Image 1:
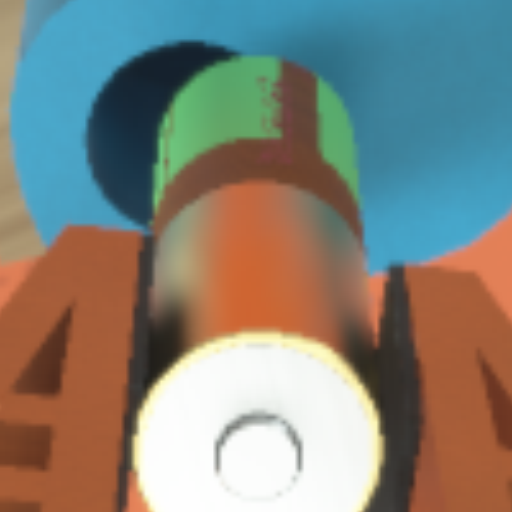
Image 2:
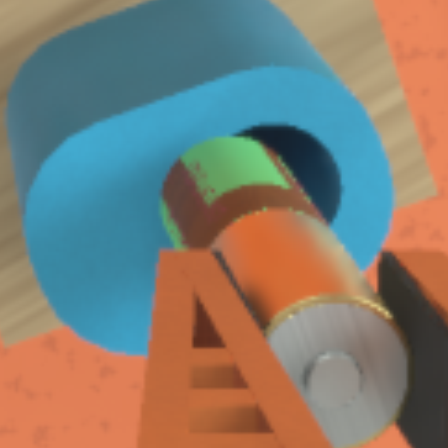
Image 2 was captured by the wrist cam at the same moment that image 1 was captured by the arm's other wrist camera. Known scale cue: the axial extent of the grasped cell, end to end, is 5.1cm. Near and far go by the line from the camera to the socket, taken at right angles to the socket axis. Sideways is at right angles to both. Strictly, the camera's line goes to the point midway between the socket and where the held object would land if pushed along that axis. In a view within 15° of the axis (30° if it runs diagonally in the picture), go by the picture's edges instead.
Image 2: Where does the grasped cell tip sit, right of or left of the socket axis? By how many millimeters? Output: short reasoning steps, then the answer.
Tip at (226,199), socket at (271,191)
Gap along the axis ≈ 1.4 mm
Pushed straight in, it lands at (224,195)
Its miss has a component of 42.9 px left
Scale that way ≈ 9.38 px/mm
Offset = 42.9 / 9.38 = 4.6 mm
=> 4.6 mm left
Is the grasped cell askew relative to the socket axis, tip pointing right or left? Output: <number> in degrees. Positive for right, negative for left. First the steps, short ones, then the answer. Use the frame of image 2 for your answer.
Tip at (226,199)
50 mm back along its center line: (331,376)
If it were straight, that would be at (314,374)
The difference has a component of 14.5 px right
At about 12.06 px/mm, that's 14.5 / 12.06 = 1.2 mm
Its tail end leans asin(1.2 / 50) = 1° that way, so its tip points left
=> -1
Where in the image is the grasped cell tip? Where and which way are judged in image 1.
(257,147)
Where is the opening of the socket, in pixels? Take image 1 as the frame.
(188,139)
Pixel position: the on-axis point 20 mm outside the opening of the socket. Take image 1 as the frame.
(190,243)
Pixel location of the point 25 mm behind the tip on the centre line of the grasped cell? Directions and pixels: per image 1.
(257,279)
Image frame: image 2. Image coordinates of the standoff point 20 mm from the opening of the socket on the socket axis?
(305,250)
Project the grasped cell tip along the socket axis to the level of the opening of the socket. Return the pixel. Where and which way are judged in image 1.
(256,140)
